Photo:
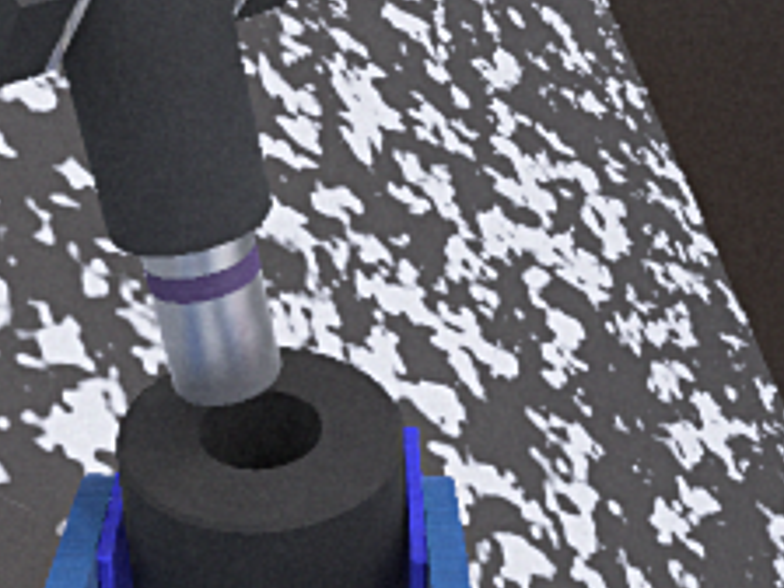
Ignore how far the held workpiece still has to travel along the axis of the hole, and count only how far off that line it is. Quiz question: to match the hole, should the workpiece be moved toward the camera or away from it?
Toward it
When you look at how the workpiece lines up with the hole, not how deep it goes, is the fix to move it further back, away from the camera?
No
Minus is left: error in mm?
-2.0 mm
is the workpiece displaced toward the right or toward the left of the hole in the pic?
toward the left
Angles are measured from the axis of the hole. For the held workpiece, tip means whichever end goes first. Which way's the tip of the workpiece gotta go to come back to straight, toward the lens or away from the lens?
Away
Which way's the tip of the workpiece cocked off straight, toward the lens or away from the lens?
Toward
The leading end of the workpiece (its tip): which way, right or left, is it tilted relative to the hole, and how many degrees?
Right, 7.8°
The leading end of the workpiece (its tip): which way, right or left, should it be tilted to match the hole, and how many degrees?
Left, 7.8°
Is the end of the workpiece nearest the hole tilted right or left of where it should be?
right
